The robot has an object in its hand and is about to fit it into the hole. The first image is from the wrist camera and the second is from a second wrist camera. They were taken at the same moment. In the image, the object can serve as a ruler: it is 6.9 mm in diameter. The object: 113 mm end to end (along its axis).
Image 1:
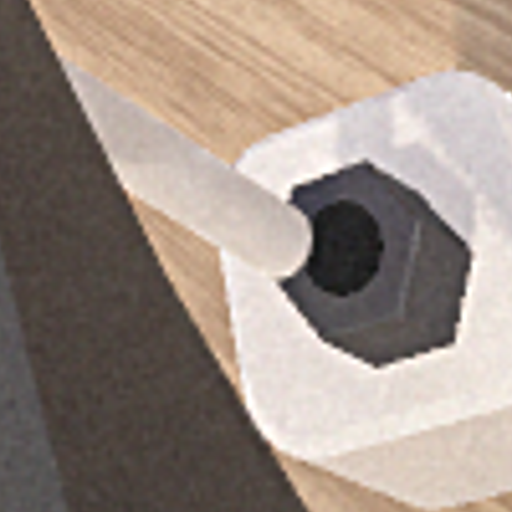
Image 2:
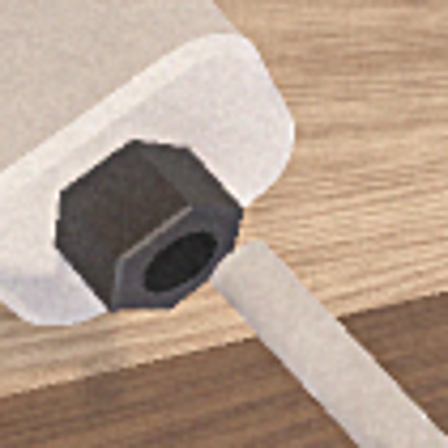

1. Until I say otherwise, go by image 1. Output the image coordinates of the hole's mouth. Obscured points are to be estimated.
[342, 247]

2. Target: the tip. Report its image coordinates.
[280, 241]

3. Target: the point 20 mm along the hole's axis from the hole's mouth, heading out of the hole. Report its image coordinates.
[226, 184]

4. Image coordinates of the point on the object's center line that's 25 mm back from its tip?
[122, 141]

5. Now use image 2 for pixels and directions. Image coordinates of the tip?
[238, 263]

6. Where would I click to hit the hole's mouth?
[180, 262]

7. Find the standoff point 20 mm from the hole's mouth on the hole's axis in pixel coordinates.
[297, 396]

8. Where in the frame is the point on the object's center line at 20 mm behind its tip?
[363, 398]

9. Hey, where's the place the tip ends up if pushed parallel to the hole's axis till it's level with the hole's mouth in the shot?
[216, 239]

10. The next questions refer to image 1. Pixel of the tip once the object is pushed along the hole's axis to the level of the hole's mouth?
[302, 253]

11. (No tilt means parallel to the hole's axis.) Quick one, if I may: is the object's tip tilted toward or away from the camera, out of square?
Toward

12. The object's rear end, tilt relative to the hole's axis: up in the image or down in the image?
Up

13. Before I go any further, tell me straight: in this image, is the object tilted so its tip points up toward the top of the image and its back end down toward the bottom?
No

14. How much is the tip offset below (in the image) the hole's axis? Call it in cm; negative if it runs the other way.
0.23

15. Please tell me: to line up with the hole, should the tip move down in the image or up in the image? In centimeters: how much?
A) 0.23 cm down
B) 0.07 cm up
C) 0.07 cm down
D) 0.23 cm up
D

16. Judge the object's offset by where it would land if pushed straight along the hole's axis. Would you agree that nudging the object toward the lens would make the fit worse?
No
